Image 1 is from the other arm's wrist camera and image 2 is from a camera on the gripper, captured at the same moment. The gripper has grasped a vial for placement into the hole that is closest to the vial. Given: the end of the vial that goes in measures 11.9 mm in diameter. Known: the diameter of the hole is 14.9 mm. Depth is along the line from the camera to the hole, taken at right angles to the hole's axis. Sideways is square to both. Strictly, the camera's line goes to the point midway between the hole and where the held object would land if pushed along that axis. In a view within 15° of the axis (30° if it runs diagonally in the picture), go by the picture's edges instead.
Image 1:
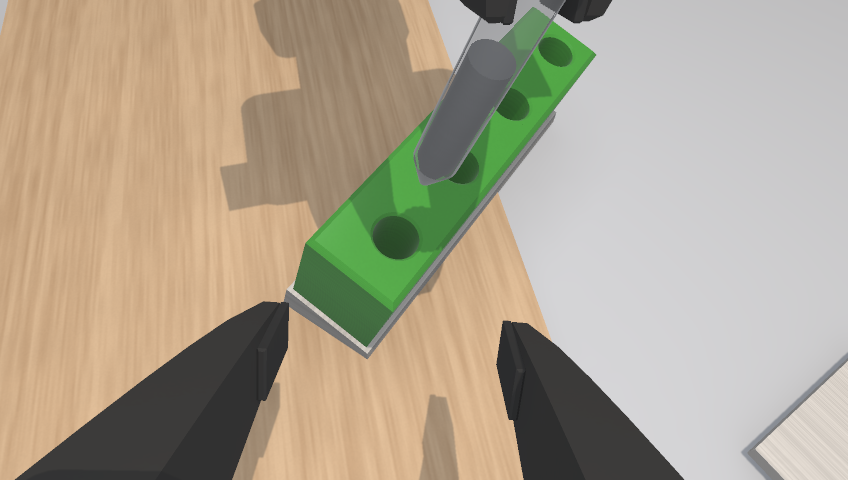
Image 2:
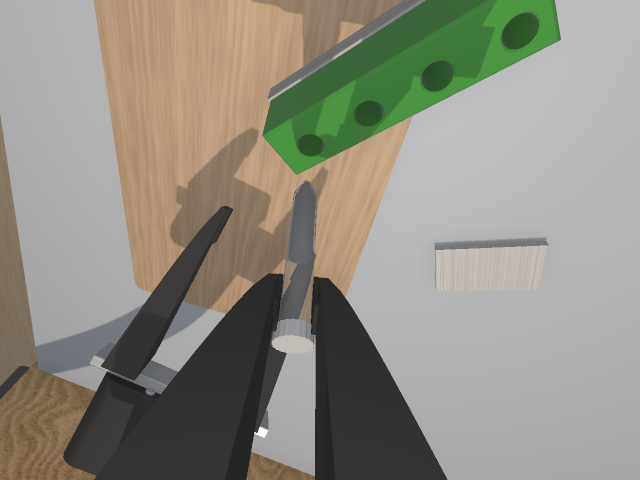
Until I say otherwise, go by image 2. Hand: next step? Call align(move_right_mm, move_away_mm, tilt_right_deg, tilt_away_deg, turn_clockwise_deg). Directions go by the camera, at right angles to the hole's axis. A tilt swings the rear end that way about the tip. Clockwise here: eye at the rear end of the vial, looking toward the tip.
align(0.3, 1.1, 0, 0, 0)
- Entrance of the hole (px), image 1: (396, 236)
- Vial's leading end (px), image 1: (424, 180)
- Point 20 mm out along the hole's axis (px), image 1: (413, 206)
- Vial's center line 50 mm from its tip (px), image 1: (496, 52)
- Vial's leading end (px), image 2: (306, 182)
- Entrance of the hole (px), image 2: (310, 146)
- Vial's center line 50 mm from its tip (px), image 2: (300, 260)
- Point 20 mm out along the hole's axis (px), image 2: (308, 168)
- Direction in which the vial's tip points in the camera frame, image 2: [0.04, -0.74, 0.67]
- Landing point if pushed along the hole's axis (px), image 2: (310, 144)
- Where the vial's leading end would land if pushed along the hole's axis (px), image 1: (395, 233)
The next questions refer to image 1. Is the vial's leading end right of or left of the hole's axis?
Left
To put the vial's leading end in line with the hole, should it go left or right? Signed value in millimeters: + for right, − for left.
+0.9
